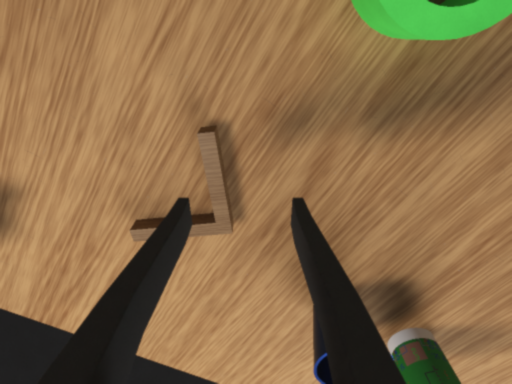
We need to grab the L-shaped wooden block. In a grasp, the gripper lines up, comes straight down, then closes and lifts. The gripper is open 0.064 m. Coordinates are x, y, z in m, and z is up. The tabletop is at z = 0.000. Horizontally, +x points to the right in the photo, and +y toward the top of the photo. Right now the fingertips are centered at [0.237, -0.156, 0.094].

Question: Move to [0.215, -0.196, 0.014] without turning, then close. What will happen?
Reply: It's held firmly, and lifts cleanly.

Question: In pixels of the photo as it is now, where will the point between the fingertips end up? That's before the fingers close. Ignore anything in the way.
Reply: [222, 202]

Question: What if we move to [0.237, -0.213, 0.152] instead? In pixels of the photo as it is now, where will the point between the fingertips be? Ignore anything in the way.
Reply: [238, 355]

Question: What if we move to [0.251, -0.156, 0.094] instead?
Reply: [262, 211]

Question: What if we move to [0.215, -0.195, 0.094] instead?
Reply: [210, 258]

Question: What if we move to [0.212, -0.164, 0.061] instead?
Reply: [210, 198]
